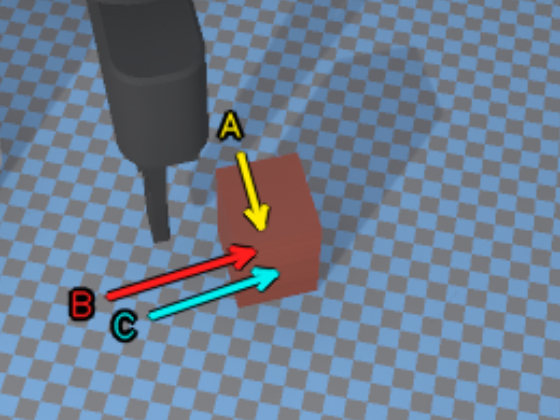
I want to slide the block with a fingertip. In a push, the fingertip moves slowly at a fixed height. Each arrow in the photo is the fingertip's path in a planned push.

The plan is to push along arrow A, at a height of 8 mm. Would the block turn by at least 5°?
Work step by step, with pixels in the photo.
The push goes from (240, 155) to (261, 226).
In the photo, it goes mostly down.
The center of mass is at (267, 230). Projected to the push's height, it's at (267, 250).
The push's line passes through the center of mass.
Pushing down, through the center of mass, slides it with almost no turn.
Answer: No
